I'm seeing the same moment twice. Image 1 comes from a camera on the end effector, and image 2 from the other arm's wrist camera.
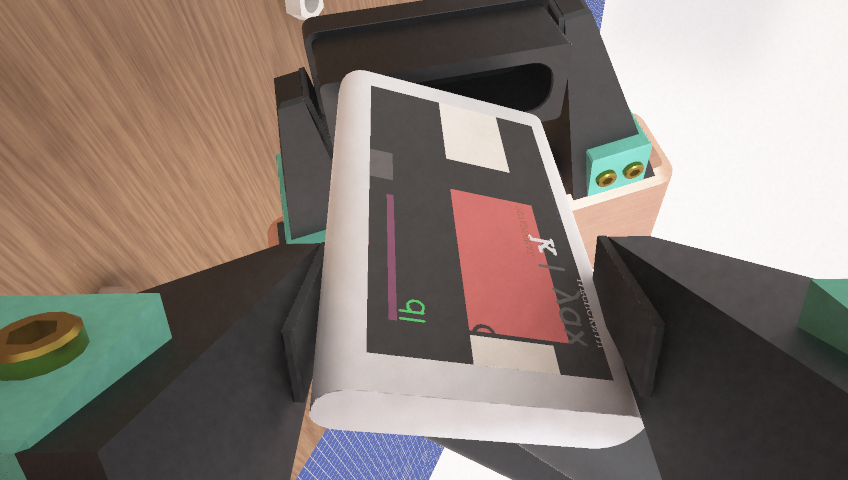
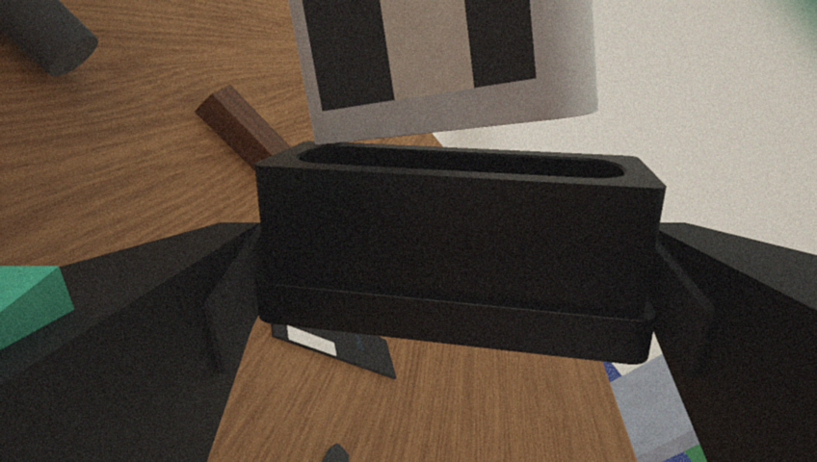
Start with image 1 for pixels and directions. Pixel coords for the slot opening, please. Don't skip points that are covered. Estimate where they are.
x=450, y=103
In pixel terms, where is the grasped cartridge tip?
x=444, y=113
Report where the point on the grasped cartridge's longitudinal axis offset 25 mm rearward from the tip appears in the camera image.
x=455, y=192
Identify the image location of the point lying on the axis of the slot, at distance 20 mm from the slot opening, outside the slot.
x=476, y=164
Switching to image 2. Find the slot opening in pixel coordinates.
x=454, y=160
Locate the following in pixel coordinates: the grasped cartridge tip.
x=439, y=129
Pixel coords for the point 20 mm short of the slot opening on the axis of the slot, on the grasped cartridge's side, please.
x=459, y=12
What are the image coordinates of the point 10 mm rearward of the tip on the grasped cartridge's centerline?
x=429, y=58
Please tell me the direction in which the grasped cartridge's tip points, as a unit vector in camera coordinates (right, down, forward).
[0.14, 0.96, 0.24]
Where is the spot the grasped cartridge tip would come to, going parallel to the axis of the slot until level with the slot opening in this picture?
x=438, y=158
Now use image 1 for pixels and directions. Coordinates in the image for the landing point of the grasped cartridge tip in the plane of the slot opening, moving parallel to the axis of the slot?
x=439, y=102
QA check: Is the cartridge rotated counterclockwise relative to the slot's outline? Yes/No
No
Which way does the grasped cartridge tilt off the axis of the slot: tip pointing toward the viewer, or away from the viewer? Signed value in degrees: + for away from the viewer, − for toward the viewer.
7.0
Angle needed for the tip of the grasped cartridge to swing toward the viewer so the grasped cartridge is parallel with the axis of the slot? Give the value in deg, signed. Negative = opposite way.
7.0
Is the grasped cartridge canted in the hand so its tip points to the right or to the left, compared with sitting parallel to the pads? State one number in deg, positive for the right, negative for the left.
-3.8
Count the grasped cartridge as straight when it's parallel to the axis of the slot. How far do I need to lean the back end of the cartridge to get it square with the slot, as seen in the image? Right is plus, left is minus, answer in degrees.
8.0°
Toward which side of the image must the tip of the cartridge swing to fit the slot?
Left
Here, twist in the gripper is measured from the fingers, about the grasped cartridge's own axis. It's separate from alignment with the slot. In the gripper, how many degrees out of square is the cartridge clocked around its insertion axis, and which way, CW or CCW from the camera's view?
20.3° CW
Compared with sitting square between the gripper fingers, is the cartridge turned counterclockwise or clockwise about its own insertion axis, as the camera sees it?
Clockwise
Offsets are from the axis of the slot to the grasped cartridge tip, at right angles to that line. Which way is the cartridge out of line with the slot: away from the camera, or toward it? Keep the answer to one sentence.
It is out of line toward the camera.
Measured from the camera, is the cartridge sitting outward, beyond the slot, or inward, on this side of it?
Inward
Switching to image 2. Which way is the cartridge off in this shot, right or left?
It's off to the left.
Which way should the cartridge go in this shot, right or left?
It should go right.
